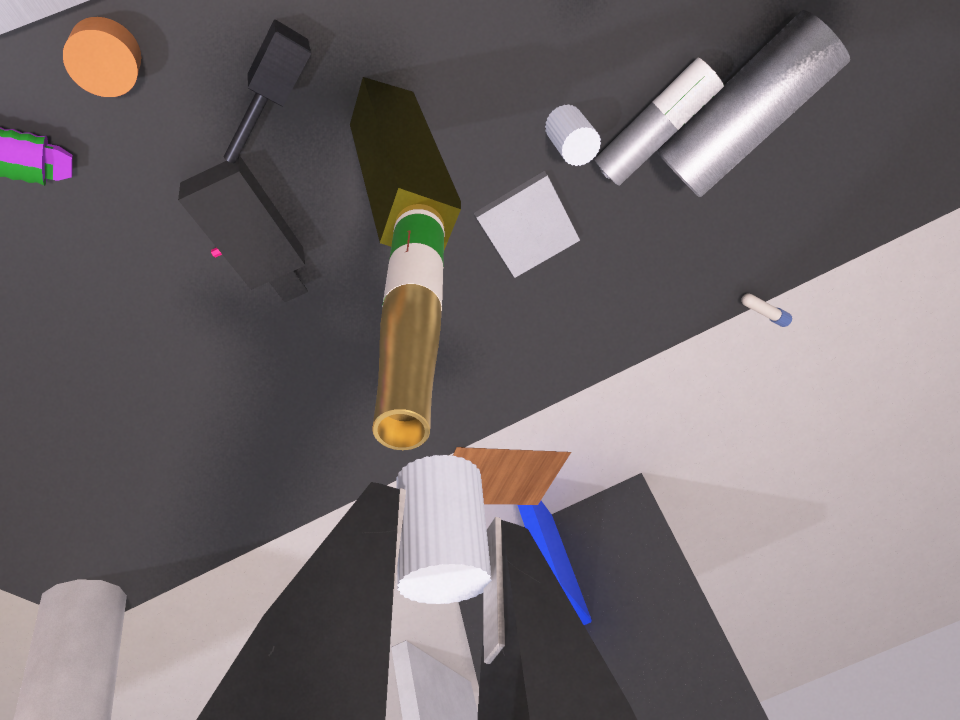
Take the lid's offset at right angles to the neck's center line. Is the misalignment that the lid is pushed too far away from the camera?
Yes
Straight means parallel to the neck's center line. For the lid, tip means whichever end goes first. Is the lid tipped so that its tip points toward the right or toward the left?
Its tip points toward the left.
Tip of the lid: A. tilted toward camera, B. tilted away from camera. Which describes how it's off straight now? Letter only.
A
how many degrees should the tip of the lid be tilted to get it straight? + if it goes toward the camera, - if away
-9°
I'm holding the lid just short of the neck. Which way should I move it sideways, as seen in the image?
Left.
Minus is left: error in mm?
9.1 mm
